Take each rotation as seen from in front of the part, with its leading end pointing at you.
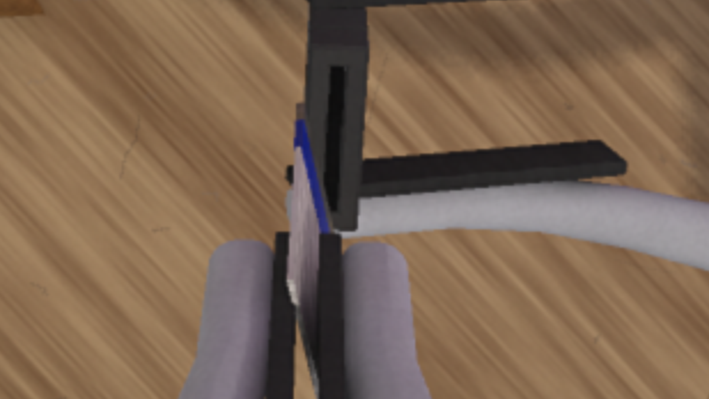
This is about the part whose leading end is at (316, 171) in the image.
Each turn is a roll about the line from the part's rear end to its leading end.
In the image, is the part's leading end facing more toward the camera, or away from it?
Away

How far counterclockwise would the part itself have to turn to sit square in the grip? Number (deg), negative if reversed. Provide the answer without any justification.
13
